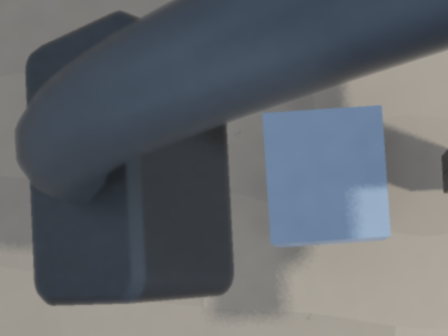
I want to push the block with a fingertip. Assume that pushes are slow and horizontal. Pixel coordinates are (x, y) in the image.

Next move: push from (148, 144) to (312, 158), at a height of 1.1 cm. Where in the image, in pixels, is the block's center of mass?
(326, 180)

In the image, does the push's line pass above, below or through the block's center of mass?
Above it

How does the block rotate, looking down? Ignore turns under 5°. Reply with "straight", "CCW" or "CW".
CW
